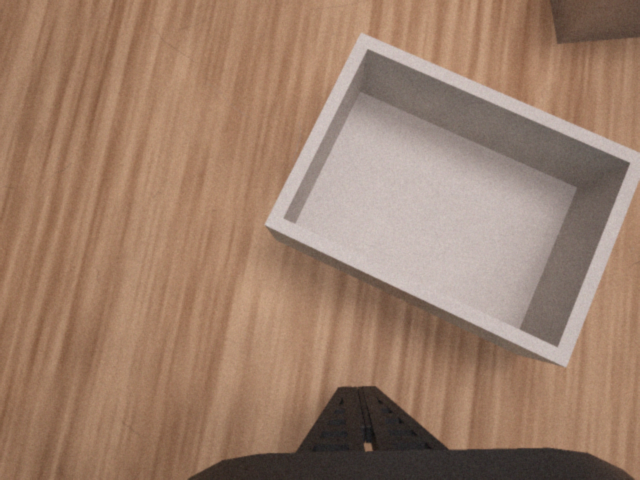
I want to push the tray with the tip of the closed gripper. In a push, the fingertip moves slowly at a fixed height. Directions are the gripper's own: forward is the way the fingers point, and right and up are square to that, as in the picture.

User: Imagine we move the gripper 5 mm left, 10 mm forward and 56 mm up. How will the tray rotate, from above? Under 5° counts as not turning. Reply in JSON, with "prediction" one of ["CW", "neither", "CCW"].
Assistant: {"prediction": "CW"}
